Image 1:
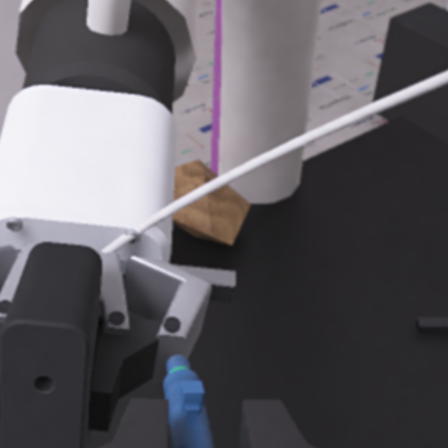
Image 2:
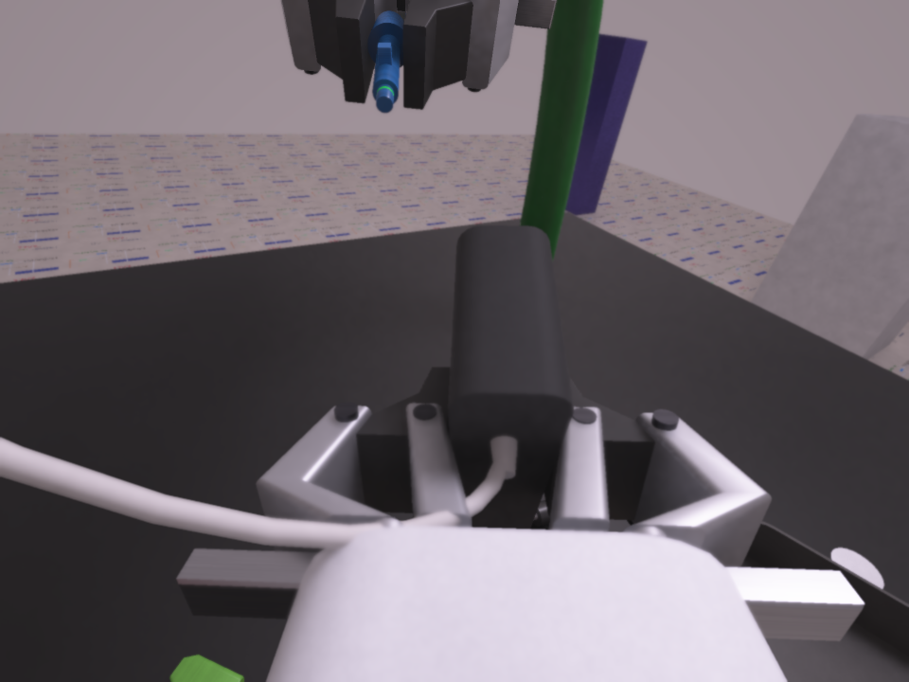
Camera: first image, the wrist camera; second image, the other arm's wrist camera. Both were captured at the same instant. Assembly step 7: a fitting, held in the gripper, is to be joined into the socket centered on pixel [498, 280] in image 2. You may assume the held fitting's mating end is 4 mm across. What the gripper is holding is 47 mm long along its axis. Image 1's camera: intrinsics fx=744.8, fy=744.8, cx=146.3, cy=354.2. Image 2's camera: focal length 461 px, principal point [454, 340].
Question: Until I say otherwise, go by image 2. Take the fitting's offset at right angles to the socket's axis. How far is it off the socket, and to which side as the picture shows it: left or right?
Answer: 30 mm to the left
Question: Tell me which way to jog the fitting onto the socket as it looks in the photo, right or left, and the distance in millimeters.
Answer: Right, 30 millimeters
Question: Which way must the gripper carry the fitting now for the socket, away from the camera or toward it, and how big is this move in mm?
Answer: Away from the camera, 24 mm.
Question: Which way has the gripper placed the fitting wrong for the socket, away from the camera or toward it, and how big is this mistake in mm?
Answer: Toward the camera, 24 mm.
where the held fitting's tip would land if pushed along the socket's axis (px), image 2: [365, 173]
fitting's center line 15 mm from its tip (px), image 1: [187, 416]
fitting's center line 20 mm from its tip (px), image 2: [387, 68]
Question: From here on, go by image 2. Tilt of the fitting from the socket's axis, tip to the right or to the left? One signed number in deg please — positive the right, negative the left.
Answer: 5
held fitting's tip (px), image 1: [177, 364]
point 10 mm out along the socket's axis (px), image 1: [37, 411]
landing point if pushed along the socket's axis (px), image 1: [176, 289]
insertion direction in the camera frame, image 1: [0.02, -0.54, 0.84]
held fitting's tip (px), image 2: [384, 104]
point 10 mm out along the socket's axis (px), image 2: [497, 252]
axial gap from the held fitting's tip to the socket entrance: 28 mm
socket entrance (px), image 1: [44, 384]
